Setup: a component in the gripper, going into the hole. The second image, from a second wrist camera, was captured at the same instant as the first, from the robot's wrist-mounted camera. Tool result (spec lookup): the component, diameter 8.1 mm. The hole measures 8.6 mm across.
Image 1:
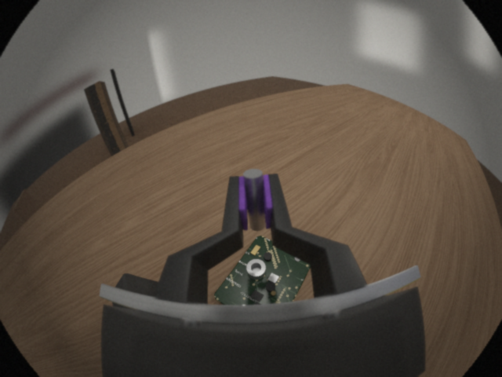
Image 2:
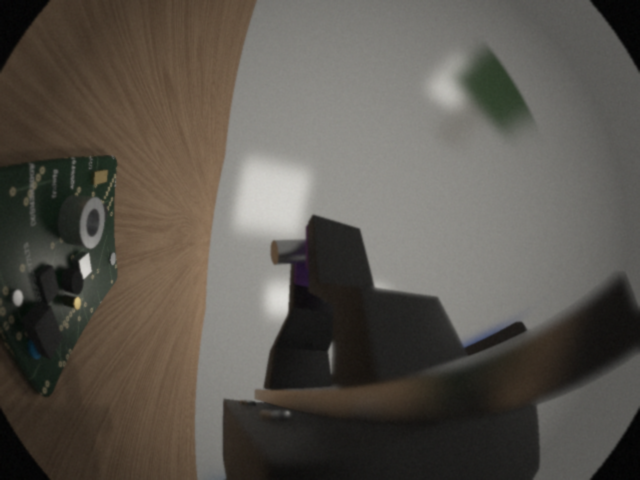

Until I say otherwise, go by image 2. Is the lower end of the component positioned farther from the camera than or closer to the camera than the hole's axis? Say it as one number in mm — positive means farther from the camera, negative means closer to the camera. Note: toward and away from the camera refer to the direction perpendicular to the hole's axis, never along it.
2.9
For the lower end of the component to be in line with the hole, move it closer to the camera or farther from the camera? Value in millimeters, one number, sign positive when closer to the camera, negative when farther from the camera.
2.9
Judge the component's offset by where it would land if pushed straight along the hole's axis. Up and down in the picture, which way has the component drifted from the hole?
Down
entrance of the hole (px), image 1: (256, 267)
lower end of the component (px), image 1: (257, 225)
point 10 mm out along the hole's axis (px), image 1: (255, 262)
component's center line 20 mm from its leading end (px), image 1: (254, 194)
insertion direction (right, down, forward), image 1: [0.07, 0.72, 0.69]
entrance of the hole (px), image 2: (93, 222)
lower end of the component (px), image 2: (274, 252)
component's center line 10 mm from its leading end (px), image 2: (302, 251)
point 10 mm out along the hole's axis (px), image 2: (118, 226)
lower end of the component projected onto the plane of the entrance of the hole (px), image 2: (96, 229)
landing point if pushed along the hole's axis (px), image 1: (260, 267)
